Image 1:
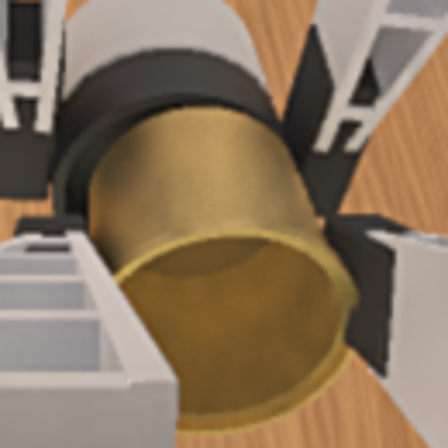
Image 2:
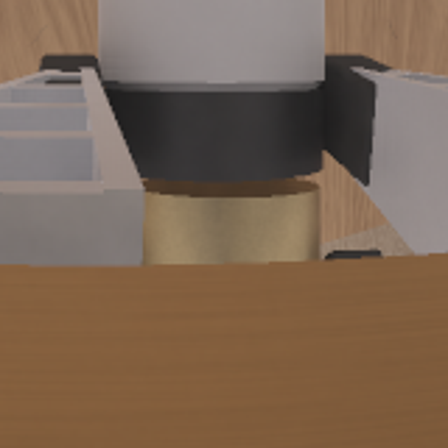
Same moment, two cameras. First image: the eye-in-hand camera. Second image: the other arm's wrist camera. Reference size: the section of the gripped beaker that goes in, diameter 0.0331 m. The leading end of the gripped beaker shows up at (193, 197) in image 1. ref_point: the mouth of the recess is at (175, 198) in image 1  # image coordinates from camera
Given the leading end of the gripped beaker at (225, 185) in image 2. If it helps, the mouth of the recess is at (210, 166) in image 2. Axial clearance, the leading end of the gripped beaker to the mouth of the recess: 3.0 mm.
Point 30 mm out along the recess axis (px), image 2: (205, 327)
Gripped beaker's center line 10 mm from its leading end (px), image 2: (223, 241)

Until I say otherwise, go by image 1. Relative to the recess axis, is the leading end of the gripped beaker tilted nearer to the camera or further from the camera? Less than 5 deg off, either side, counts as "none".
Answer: none

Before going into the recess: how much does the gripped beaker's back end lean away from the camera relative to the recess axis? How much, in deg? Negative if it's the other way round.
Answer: -1.2
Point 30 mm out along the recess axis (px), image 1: (197, 332)
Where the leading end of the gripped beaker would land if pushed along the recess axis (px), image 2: (225, 167)
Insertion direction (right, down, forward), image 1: [0.04, -0.62, 0.78]
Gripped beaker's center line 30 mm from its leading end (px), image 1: (220, 331)
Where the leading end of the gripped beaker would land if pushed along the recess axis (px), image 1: (191, 186)

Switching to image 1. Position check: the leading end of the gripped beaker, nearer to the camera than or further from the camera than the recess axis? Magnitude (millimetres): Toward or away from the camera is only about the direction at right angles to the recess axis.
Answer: Nearer, 1.9 mm

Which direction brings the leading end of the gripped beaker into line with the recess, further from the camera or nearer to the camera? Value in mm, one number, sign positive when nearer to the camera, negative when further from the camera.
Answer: -1.9
